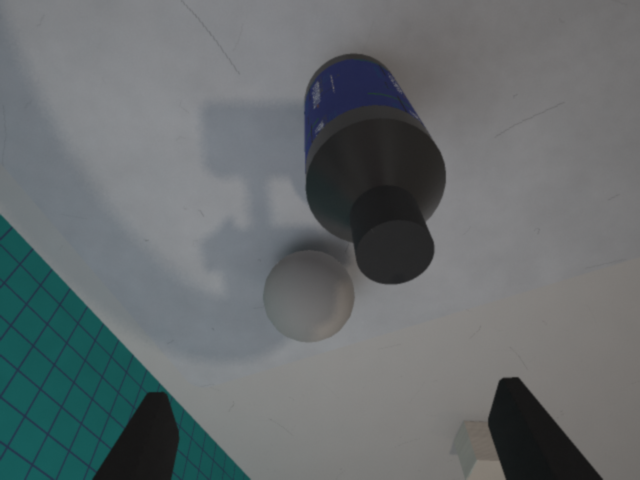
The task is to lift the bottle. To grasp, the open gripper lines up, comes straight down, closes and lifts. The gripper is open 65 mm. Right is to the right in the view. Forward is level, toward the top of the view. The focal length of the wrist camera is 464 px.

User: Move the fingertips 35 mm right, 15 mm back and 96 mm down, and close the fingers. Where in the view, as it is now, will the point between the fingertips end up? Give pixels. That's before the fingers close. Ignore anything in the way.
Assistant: [407, 222]

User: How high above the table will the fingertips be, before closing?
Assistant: 150 mm

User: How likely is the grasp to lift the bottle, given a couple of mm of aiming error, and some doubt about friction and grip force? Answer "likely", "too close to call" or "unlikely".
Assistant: likely

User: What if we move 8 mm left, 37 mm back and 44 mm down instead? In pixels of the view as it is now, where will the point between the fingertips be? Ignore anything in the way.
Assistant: [300, 363]

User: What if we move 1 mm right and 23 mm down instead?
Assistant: [332, 326]
